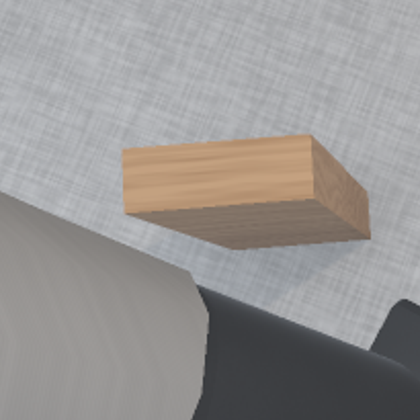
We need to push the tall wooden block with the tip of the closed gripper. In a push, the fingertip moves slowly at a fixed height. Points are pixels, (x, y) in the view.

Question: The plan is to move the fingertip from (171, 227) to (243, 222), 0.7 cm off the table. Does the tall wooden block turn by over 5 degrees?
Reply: No
